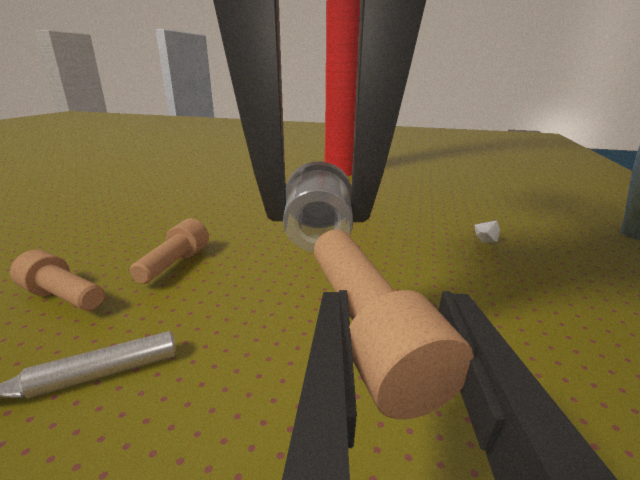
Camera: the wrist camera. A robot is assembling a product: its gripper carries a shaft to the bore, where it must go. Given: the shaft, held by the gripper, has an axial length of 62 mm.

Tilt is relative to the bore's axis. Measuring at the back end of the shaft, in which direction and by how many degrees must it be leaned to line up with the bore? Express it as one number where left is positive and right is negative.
+18°
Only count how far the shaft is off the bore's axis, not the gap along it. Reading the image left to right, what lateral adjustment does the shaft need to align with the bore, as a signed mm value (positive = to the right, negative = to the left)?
-5 mm
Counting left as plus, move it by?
5 mm
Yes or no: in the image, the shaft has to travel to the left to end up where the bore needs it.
Yes
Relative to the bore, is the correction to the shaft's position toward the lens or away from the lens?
Toward the lens
